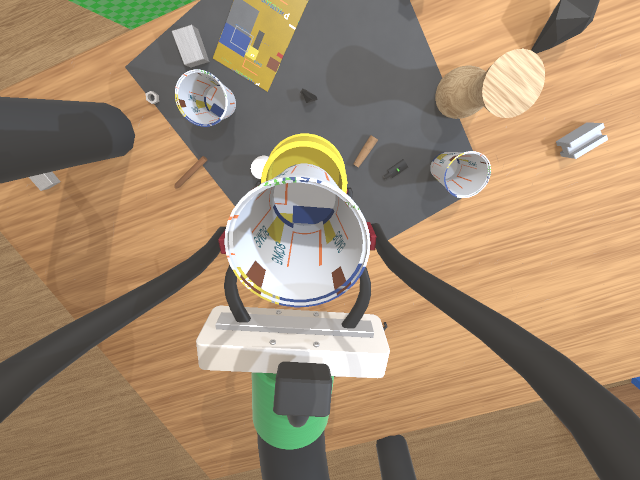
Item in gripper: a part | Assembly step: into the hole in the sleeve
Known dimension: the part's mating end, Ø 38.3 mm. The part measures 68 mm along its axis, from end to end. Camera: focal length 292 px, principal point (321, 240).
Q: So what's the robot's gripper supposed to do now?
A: It's lined up and straight, so slide it straight in.
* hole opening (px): (304, 186)
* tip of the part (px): (304, 196)
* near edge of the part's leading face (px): (309, 164)
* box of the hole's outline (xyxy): [266, 146, 342, 221]
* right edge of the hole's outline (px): (341, 192)
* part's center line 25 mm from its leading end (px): (302, 210)
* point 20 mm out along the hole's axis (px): (302, 195)
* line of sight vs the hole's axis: 15 degrees
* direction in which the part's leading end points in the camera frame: [-0.01, -0.42, 0.91]

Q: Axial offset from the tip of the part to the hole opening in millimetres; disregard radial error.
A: Can't tell exactly from nearly end-on: roughly 0 to 16 mm. A look from the side would settle it.
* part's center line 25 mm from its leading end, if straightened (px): (302, 210)
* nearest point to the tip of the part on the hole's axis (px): (303, 192)
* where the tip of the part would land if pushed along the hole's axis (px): (305, 190)
